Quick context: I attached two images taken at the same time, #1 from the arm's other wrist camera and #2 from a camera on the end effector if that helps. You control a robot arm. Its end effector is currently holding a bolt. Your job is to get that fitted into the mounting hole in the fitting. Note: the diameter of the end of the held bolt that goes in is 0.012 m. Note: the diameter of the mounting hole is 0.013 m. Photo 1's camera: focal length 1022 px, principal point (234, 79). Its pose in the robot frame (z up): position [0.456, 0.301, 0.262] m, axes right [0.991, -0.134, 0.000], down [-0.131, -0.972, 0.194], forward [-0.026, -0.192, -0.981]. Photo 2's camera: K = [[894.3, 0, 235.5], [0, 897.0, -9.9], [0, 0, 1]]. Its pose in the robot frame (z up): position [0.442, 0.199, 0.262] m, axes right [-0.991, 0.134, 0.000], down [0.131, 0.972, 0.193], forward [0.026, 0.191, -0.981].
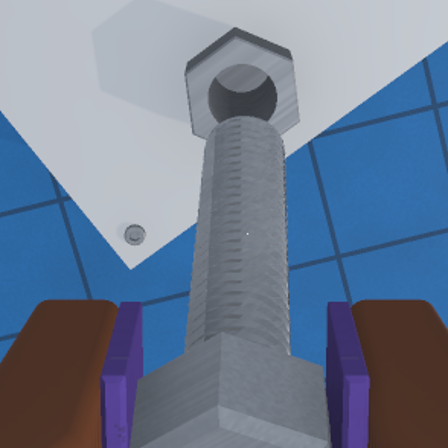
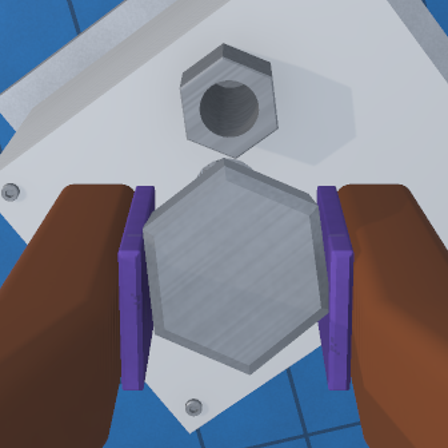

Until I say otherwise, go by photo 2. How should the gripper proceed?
Tilt the bolt's tail end 16° away from the viewer, pivoting on its tip. Shift the bolt 1.2 mm toward the viewer. Then slide it straight in.

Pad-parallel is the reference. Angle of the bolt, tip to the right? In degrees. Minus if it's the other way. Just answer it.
-2
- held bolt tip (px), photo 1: (244, 148)
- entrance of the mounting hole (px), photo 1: (242, 98)
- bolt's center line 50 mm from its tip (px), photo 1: (236, 401)
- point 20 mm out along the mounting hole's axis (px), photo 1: (243, 123)
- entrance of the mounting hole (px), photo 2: (229, 109)
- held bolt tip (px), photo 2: (227, 192)
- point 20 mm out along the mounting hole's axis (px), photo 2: (228, 142)
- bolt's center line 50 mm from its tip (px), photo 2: (234, 248)
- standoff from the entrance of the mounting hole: 40.8 mm
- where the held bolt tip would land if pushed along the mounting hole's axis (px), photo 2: (229, 114)
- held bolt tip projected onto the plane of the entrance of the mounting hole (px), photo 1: (242, 91)
